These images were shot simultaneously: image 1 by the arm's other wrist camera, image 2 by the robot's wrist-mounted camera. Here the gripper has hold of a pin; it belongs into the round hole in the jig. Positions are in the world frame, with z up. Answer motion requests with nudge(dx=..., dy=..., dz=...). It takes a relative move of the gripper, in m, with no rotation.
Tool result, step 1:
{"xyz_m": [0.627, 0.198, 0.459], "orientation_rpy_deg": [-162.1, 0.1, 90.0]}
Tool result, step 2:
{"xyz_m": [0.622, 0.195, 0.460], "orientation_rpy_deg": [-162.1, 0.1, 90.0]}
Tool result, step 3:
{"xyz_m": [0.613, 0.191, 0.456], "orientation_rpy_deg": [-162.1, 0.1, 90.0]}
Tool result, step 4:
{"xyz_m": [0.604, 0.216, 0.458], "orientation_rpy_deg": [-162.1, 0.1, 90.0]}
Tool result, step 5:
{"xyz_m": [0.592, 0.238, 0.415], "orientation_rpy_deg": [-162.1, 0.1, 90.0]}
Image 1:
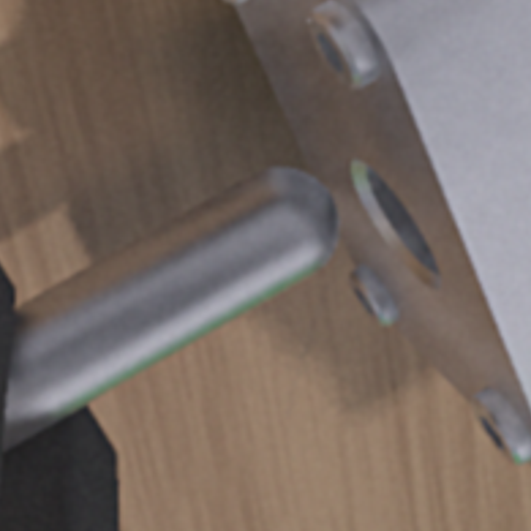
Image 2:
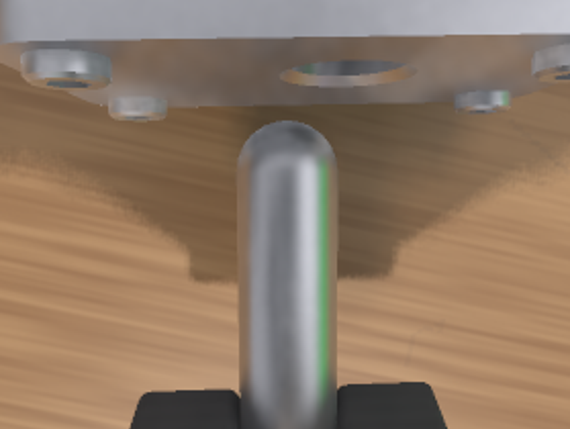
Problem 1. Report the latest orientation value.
[-162.1, 0.1, 90.0]

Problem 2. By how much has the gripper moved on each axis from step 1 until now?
[-0.035, 0.040, -0.044]
